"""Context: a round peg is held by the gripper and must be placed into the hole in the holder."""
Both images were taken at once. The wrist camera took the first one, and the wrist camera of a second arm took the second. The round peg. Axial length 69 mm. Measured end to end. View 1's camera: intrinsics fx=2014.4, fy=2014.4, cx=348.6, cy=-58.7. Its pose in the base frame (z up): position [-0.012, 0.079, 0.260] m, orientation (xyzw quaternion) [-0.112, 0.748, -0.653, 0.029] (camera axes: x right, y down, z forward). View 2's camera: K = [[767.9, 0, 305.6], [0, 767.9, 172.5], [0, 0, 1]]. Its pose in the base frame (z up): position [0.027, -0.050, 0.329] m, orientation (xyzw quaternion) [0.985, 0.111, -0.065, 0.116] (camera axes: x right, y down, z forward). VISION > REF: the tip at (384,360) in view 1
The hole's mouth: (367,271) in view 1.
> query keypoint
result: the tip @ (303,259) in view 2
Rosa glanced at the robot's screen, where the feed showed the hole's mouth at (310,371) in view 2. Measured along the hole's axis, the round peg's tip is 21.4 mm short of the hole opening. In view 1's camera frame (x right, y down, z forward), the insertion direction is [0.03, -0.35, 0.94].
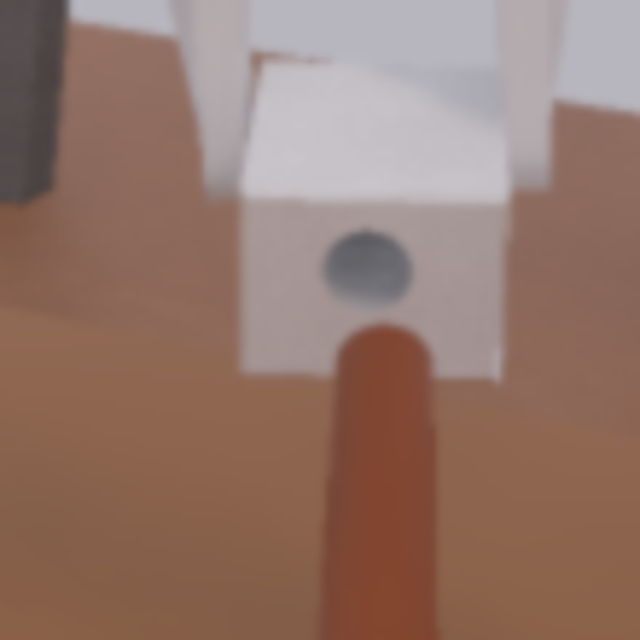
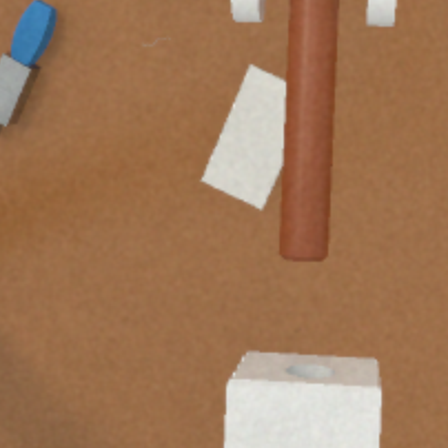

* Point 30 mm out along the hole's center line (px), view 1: (360,439)
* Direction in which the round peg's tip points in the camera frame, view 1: [0.03, -0.36, 0.93]
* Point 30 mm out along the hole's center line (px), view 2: (316,213)
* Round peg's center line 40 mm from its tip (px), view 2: (312,44)
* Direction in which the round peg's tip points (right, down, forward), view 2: [-0.04, 1.00, 0.00]
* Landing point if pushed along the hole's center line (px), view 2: (298,374)
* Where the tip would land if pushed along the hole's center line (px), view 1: (387,247)
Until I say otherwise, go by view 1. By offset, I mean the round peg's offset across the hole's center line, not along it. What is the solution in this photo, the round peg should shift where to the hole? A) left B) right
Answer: A
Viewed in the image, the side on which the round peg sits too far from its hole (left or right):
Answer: Right
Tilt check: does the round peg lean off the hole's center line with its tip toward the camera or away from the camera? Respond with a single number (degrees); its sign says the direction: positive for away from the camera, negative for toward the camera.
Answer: -1
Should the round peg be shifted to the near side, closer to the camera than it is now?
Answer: No
